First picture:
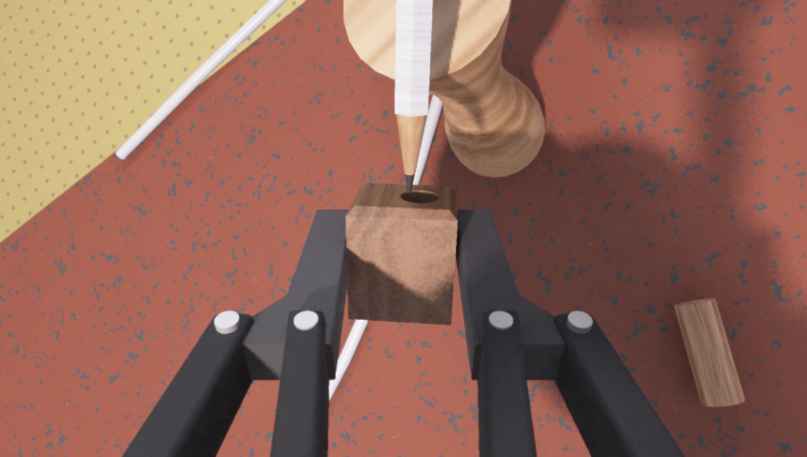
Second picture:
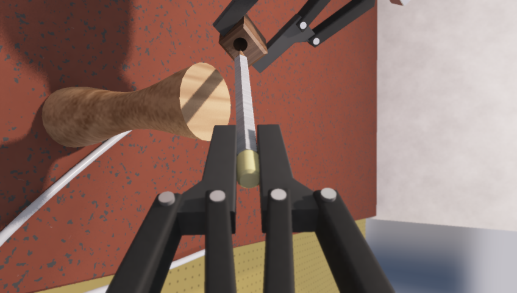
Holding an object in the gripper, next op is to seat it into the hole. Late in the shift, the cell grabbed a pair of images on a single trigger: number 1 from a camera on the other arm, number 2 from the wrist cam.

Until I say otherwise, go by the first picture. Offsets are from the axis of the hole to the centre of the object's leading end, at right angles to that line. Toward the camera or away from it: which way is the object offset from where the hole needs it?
Away
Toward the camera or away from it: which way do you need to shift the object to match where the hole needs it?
Toward
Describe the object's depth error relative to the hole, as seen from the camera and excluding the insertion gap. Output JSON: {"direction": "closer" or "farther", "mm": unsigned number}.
{"direction": "farther", "mm": 2}
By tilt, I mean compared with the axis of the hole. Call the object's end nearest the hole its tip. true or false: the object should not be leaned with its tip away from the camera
true
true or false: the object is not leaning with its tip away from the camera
false
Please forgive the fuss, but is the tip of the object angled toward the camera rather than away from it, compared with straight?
No
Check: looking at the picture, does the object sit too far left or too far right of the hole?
Too far left
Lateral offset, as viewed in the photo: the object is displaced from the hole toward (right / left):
Left
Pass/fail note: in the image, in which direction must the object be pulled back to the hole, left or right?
Right
